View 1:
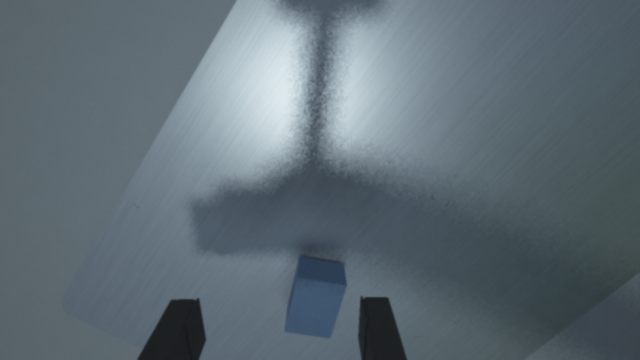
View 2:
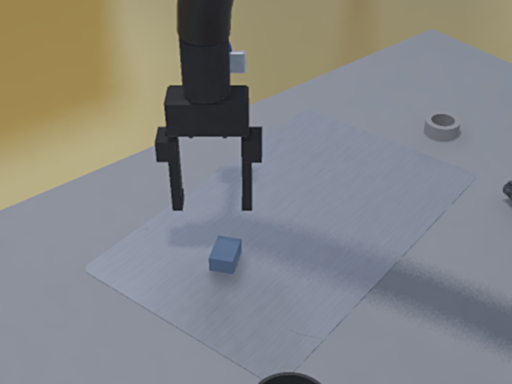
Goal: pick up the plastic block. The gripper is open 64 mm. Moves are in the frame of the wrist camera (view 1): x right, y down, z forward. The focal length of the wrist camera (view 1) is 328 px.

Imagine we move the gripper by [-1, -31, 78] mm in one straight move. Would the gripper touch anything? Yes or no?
Yes

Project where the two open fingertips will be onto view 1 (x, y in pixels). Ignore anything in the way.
[243, 219] and [342, 218]

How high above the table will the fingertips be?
-30 mm
